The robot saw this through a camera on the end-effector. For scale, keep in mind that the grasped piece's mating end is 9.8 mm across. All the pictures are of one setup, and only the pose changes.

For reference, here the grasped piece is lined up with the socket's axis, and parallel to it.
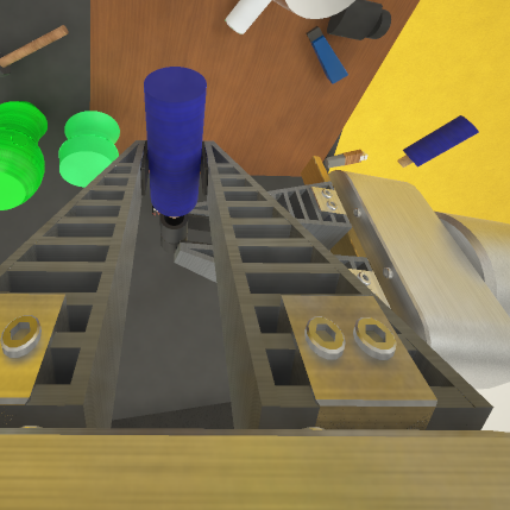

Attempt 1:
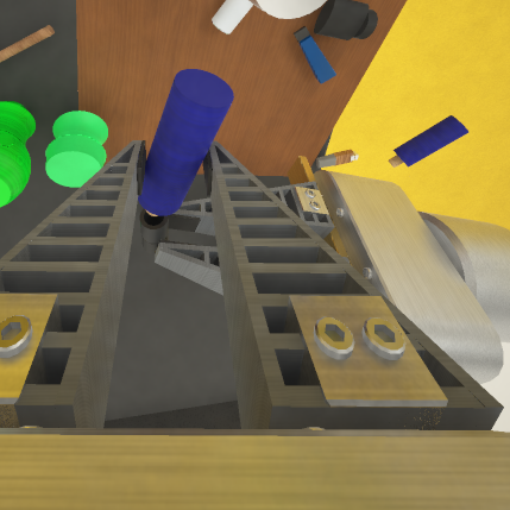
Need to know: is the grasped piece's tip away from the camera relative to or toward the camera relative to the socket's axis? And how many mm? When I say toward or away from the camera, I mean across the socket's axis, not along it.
0.0 mm
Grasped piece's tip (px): (153, 208)

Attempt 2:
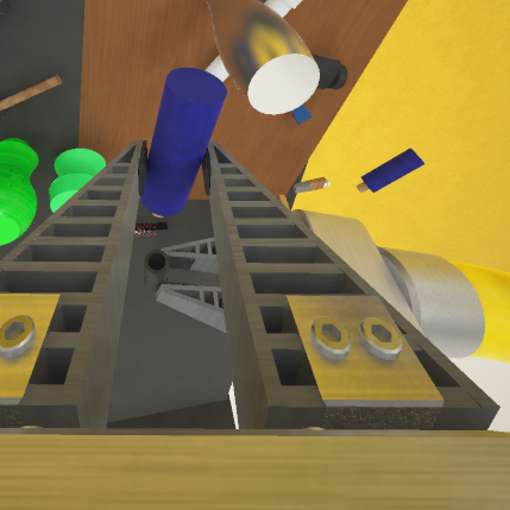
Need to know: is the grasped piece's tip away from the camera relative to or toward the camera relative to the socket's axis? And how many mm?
0.0 mm
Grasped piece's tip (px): (159, 209)

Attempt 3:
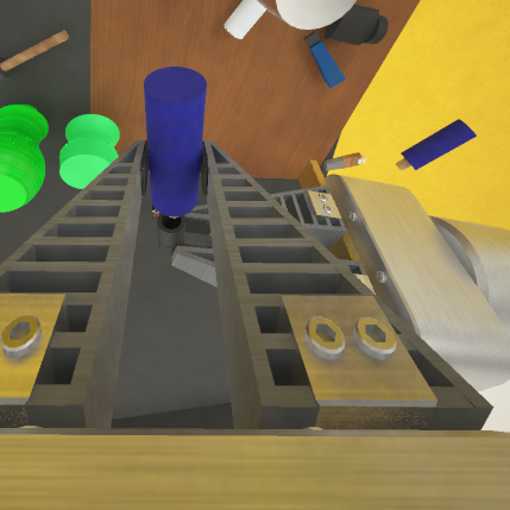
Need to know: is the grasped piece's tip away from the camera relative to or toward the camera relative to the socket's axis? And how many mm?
Toward, 0.8 mm
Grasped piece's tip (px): (174, 210)

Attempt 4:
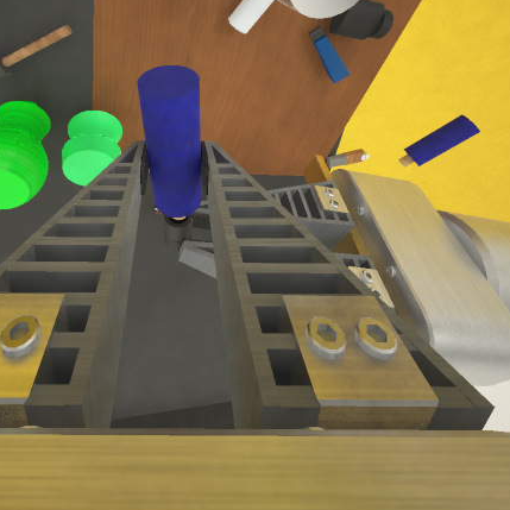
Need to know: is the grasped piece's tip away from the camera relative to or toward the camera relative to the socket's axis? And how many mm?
Toward, 2.4 mm
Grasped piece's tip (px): (178, 212)
